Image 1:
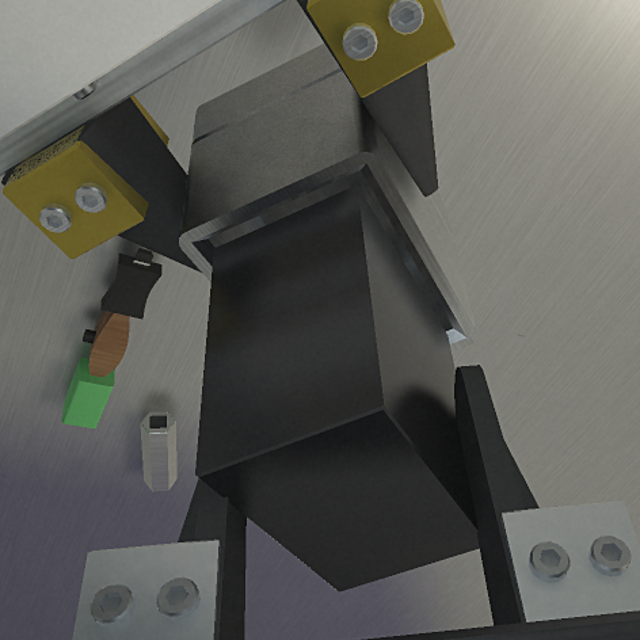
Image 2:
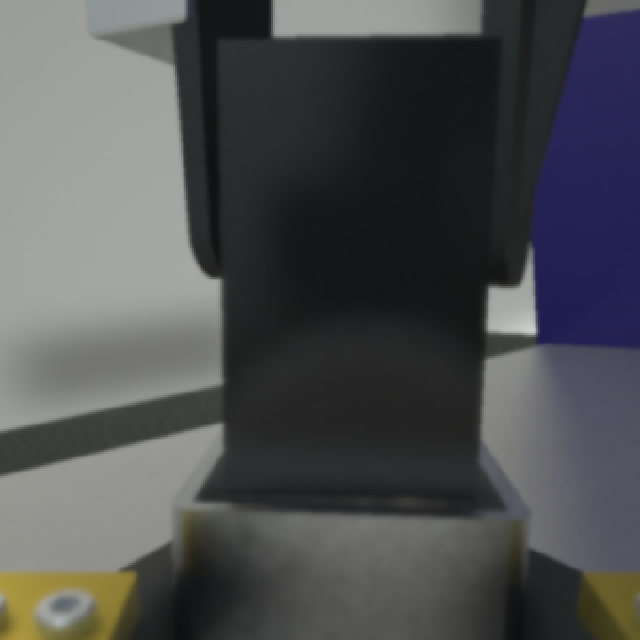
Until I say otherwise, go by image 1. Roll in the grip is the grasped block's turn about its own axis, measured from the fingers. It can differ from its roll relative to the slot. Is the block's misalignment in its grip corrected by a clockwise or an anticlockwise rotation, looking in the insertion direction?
Clockwise
